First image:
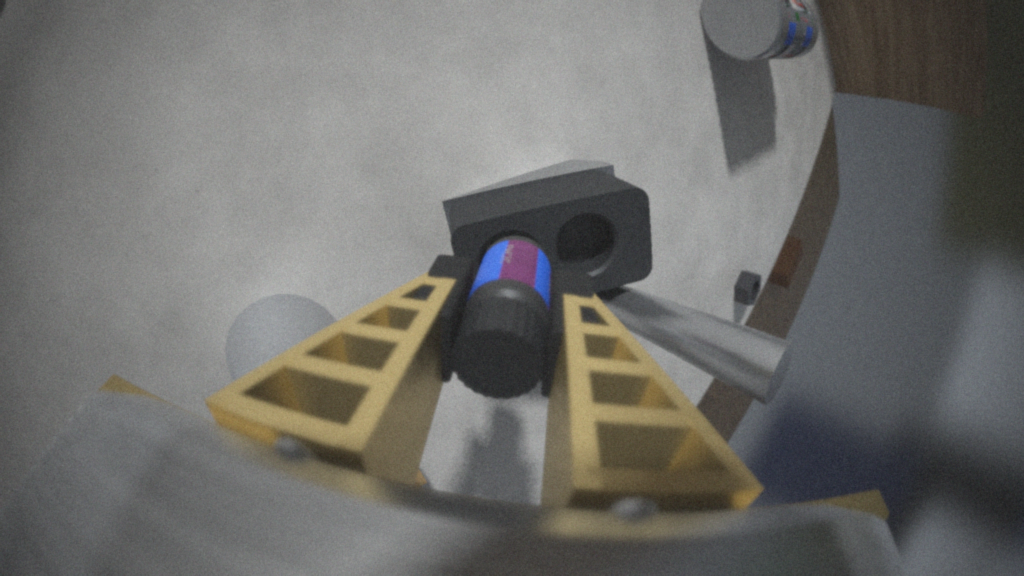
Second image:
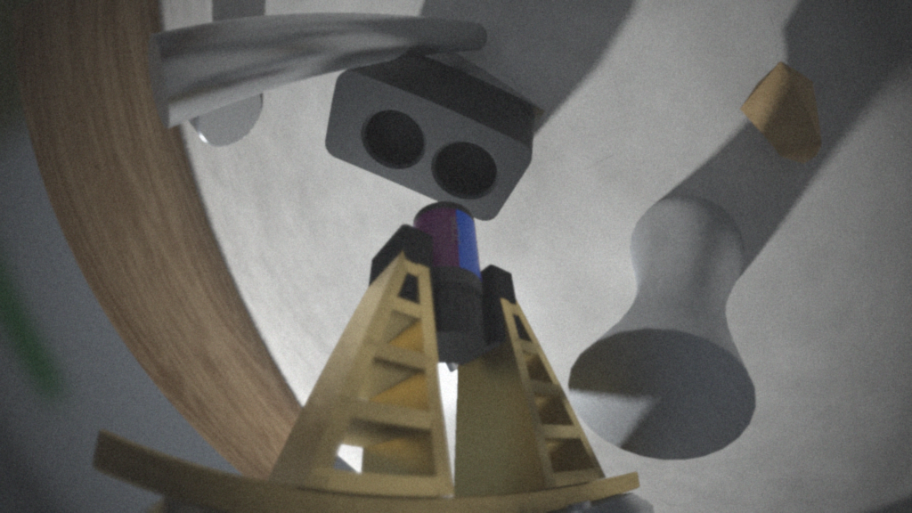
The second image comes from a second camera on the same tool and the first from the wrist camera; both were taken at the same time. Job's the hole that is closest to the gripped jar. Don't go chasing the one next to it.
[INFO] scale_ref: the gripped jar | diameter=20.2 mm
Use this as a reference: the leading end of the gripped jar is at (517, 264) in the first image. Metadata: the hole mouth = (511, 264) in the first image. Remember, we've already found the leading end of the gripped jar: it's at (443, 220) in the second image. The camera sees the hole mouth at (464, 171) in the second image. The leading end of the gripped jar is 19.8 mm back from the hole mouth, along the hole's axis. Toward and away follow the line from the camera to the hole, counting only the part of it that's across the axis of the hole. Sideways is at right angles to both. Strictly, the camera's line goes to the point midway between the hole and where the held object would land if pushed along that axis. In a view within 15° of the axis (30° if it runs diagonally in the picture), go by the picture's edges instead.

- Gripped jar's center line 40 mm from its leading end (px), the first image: (500, 348)
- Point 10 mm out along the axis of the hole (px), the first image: (515, 275)
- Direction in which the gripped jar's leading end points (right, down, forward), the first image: [0.10, -0.50, 0.86]
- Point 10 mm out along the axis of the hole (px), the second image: (459, 186)
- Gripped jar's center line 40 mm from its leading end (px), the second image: (447, 328)
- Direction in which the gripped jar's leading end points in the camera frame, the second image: [-0.05, -0.77, 0.64]
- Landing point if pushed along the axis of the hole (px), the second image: (456, 187)
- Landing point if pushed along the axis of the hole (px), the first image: (507, 243)

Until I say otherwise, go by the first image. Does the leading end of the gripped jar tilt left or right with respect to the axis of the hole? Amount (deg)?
Right, 15°

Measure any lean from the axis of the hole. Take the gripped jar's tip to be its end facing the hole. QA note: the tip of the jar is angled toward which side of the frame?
Right

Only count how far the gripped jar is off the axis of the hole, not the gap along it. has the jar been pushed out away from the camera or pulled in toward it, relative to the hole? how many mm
pulled in toward the camera, 7.9 mm

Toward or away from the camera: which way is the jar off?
Toward the camera

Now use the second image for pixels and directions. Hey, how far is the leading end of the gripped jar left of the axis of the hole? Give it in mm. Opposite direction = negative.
1.0
